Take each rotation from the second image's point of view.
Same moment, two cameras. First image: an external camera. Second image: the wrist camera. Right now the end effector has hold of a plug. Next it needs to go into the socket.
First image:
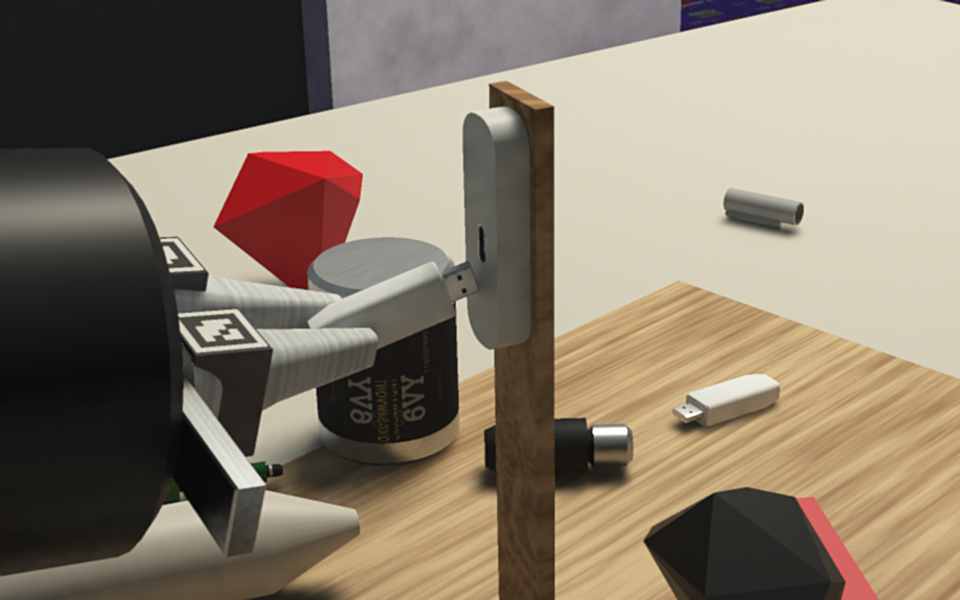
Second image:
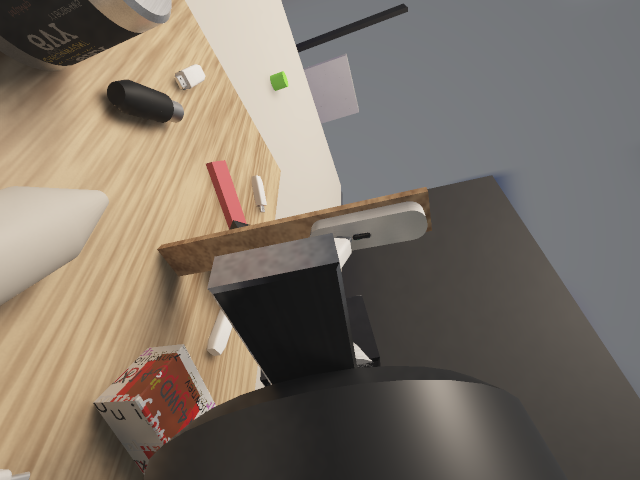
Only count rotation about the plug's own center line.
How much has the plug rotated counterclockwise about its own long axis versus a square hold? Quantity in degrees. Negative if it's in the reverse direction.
6

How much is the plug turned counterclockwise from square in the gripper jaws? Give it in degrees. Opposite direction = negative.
6

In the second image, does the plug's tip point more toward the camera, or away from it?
Away
